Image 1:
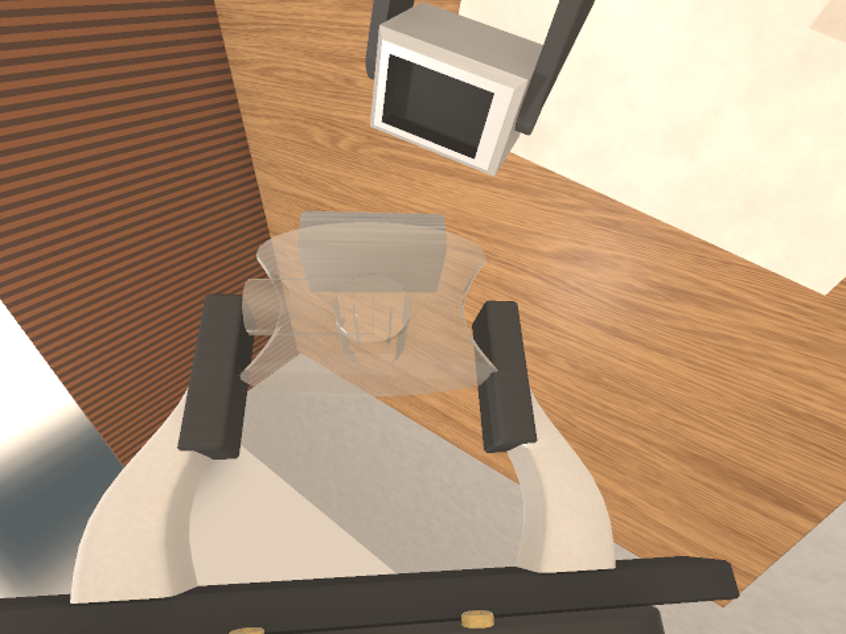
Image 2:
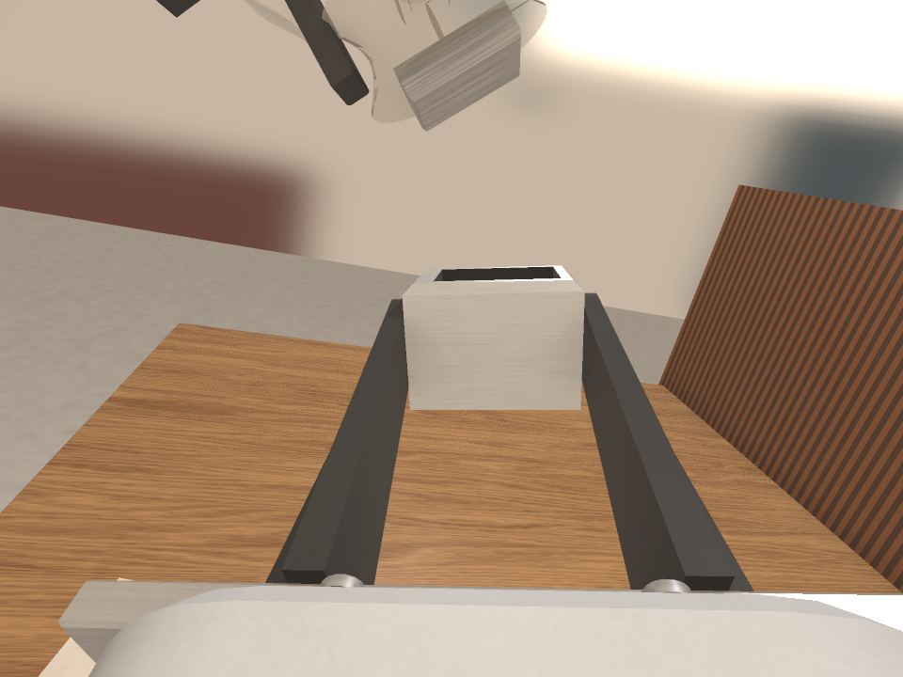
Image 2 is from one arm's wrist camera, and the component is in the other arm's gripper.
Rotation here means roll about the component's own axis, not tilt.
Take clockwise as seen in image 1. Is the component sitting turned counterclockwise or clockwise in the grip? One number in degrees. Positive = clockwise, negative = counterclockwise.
-2.7
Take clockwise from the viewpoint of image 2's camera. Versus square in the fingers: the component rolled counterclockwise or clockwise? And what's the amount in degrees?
2.7° clockwise
